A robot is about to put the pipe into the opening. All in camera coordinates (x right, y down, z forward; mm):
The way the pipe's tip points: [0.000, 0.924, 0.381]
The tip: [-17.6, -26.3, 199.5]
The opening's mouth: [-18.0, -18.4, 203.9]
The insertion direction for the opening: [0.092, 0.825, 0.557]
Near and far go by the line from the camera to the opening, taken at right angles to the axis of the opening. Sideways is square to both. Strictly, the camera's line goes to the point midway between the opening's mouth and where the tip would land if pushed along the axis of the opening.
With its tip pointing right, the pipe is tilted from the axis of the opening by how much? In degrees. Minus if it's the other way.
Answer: -6.8

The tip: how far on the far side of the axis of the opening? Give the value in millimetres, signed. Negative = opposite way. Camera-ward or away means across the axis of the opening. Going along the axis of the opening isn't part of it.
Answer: 0.6

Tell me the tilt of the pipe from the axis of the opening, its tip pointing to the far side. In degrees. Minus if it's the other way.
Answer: -10.8

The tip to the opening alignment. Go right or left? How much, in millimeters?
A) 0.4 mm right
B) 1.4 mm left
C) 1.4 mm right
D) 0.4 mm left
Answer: B
